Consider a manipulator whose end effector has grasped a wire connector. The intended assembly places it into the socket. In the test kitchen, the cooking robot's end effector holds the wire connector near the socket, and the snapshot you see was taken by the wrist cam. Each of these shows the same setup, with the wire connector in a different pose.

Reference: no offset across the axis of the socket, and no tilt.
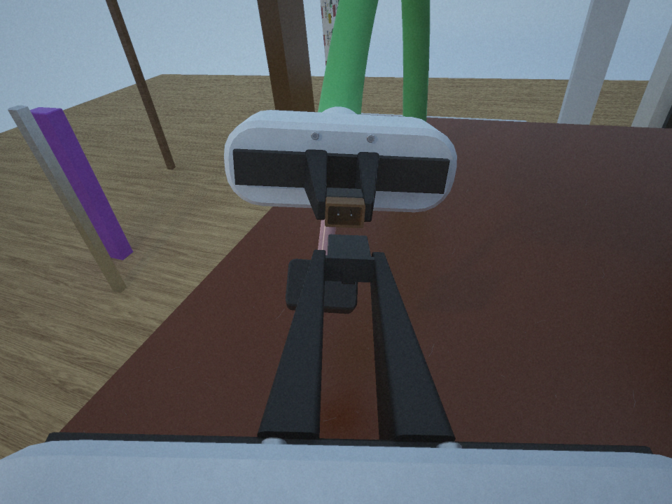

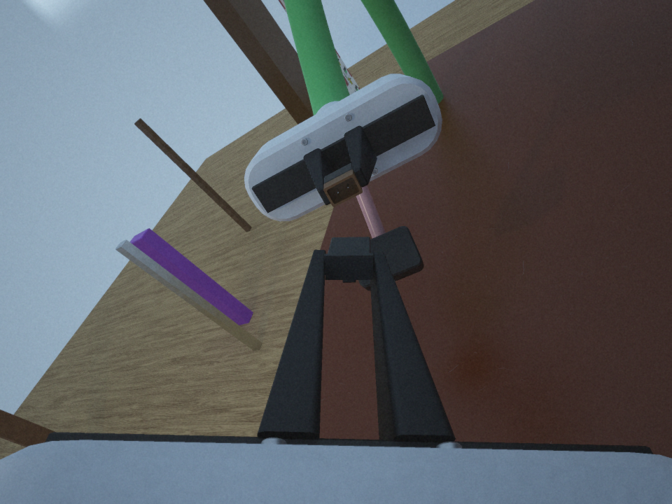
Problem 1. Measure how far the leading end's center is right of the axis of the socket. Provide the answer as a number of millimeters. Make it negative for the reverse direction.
1.2

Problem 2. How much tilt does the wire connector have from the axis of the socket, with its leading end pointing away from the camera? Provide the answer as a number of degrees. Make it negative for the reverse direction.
6

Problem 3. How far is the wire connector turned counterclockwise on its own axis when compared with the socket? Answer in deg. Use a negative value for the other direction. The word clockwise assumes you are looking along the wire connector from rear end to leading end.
-25

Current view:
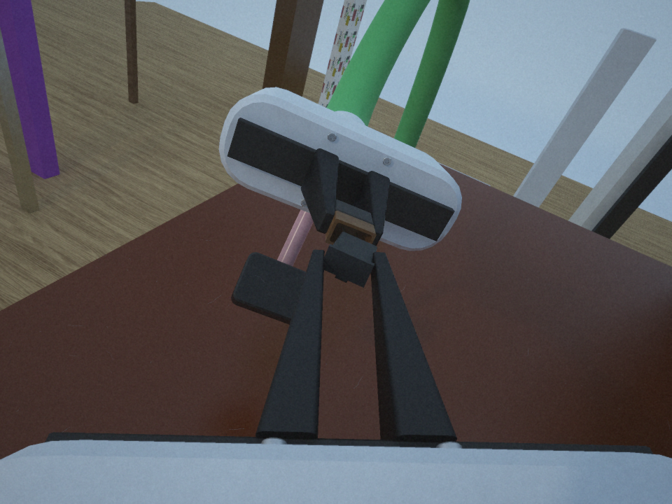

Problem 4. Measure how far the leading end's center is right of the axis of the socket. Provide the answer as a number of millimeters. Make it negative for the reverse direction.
1.6

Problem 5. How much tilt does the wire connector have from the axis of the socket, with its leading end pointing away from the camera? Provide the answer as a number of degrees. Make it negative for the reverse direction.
9

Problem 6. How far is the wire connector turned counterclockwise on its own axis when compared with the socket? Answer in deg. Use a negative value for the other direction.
3

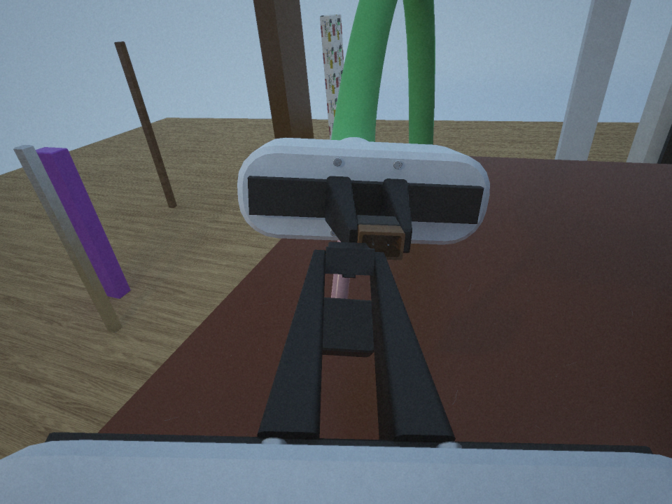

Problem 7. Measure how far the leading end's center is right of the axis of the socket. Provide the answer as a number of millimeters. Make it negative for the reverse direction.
-13.6

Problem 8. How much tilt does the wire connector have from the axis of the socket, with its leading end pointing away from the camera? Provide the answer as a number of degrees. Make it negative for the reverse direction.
13

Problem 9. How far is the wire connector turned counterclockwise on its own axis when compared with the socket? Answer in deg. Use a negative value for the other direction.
0

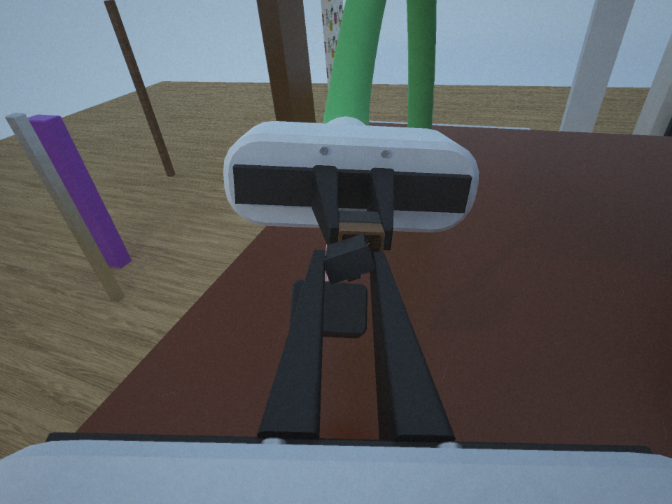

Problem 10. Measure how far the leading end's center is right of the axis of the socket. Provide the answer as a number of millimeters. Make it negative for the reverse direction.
-5.3

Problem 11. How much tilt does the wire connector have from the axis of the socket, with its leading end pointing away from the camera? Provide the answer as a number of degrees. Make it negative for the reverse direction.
10

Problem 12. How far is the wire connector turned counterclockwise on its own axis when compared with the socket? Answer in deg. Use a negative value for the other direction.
22
